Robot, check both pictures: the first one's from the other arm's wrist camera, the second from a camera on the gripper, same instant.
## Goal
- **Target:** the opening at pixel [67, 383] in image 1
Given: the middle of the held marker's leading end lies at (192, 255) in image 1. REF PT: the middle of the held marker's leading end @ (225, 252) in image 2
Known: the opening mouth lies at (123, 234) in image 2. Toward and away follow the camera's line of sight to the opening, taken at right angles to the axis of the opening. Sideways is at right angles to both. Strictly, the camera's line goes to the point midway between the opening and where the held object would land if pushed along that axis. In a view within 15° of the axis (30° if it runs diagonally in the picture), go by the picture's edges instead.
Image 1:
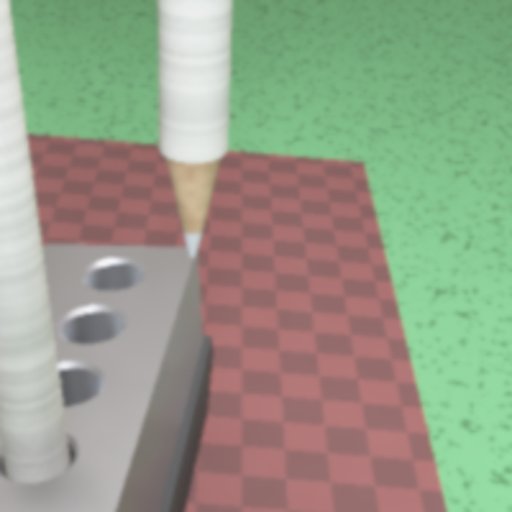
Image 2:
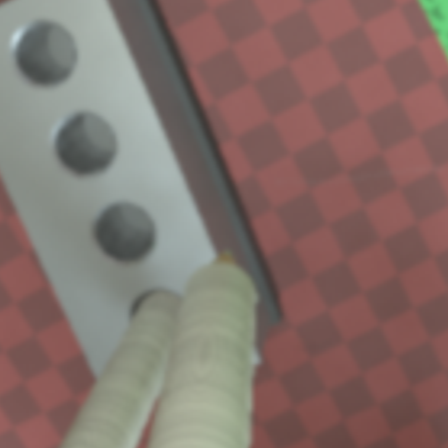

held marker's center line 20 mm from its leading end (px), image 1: (193, 164)
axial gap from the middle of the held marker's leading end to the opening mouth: 34 mm
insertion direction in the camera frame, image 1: [0.05, 0.90, 0.43]
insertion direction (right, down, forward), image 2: [0.17, -0.38, 0.91]
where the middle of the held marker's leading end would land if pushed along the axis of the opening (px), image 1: (202, 399)
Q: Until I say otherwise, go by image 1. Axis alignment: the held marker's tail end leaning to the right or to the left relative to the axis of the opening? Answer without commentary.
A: right
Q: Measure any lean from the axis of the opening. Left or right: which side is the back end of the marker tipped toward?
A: Right
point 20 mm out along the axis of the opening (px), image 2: (102, 261)
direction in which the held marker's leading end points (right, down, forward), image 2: [0.08, -0.40, 0.91]
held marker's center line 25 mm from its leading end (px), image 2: (219, 299)
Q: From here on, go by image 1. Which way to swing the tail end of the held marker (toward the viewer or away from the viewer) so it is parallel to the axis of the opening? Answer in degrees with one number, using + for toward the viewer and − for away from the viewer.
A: -4
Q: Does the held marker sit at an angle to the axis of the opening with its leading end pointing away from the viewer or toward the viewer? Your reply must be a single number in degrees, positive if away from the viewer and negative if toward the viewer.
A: 4
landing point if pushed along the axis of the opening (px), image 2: (244, 206)
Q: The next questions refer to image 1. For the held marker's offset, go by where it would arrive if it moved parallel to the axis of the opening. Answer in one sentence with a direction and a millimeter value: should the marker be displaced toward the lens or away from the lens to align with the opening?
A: It should be displaced 11 mm away from the lens.
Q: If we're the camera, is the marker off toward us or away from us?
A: toward us
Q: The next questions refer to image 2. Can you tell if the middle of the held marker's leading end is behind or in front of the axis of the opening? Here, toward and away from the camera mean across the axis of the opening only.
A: in front
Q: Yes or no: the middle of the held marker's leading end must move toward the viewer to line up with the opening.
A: no
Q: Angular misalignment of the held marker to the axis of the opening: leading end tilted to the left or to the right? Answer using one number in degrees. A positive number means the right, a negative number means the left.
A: -5
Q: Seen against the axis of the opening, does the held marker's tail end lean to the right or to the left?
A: right
